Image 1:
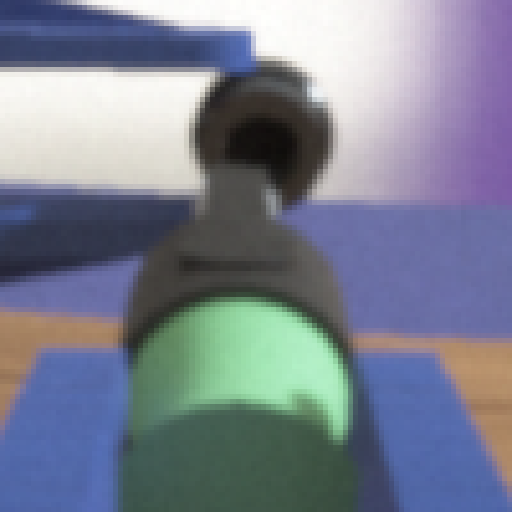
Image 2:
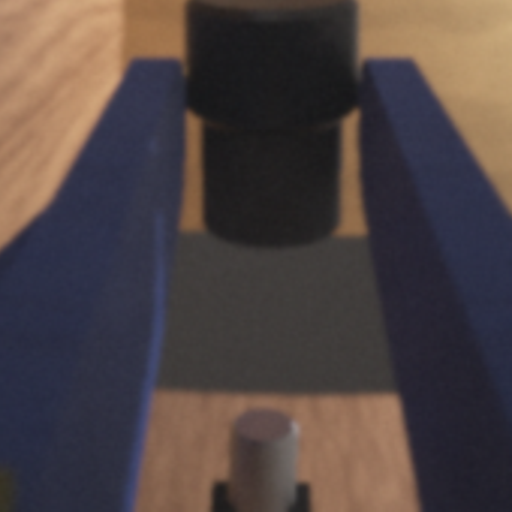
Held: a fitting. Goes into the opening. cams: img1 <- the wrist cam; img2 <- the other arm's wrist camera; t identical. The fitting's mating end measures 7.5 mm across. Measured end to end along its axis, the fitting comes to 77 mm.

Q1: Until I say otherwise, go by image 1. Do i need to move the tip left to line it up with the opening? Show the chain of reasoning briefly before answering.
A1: Tip at (234, 201), opening at (262, 153)
Gap along the axis ≈ 24.4 mm
Pushed straight in, it lands at (238, 160)
Its miss has a component of 23.8 px left
Scale that way ≈ 9.05 px/mm
Offset = 23.8 / 9.05 = 2.6 mm
Answer: No

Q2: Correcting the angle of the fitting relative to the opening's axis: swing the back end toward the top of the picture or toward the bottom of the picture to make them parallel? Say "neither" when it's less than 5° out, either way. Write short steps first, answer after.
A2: Tip at (234, 201)
50 mm back along its center line: (236, 362)
If it were straight, that would be at (222, 340)
The difference has a component of 21.3 px toward the bottom of the picture
At about 14.14 px/mm, that's 21.3 / 14.14 = 1.5 mm
Its back end leans asin(1.5 / 50) = 2° that way, so its tip points toward the top of the picture
Answer: neither

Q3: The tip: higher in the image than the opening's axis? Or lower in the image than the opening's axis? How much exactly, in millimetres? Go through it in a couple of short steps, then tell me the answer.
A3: Tip at (234, 201), opening at (262, 153)
Gap along the axis ≈ 24.4 mm
Pushed straight in, it lands at (238, 160)
Its miss has a component of 6.6 px toward the bottom of the picture
Scale that way ≈ 8.89 px/mm
Offset = 6.6 / 8.89 = 0.7 mm
Answer: Lower, 0.7 mm
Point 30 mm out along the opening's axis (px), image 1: (262, 205)
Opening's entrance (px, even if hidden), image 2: (271, 219)
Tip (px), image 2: (264, 424)
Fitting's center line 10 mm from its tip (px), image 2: (261, 490)
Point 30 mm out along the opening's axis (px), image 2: (271, 449)
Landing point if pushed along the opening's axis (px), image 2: (264, 230)
